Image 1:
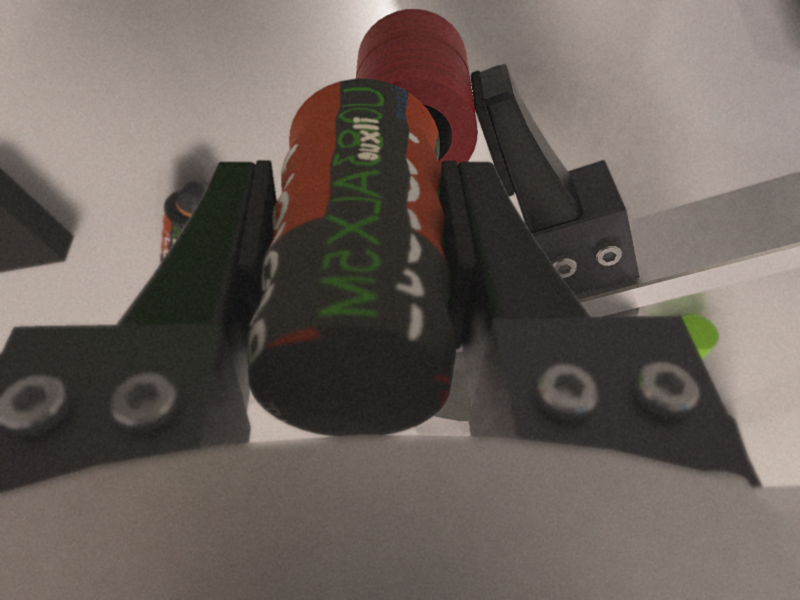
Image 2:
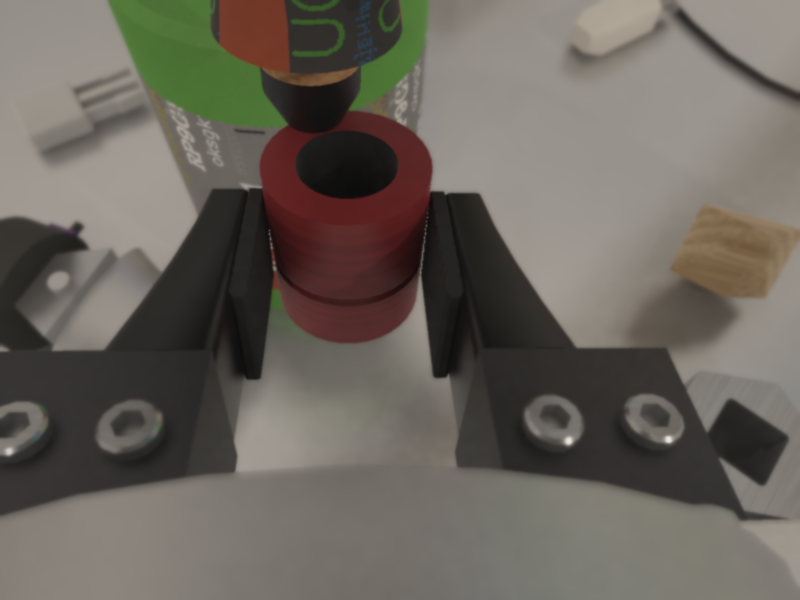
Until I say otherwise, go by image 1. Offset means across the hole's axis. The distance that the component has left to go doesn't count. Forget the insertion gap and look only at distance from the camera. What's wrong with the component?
Too close to the camera.
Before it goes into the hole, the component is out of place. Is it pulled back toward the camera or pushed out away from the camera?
Pulled back
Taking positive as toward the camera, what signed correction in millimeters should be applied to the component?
-6.1 mm
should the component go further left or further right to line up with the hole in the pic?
further right
